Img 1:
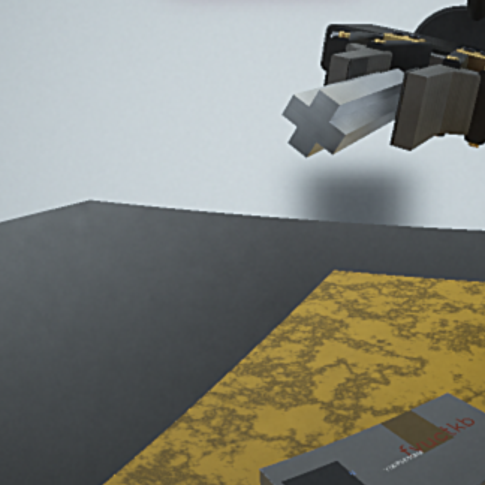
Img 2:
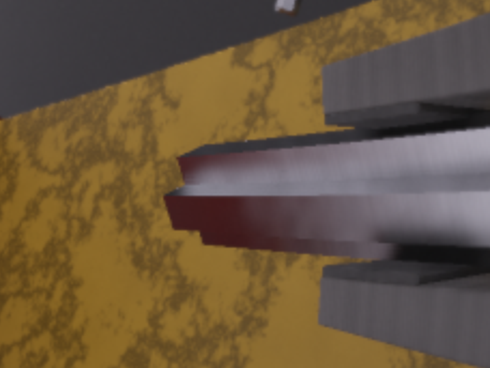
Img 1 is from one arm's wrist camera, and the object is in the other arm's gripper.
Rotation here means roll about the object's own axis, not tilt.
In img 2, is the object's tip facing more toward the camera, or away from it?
away
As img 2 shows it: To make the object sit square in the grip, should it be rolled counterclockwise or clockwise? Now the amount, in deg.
clockwise, 22°
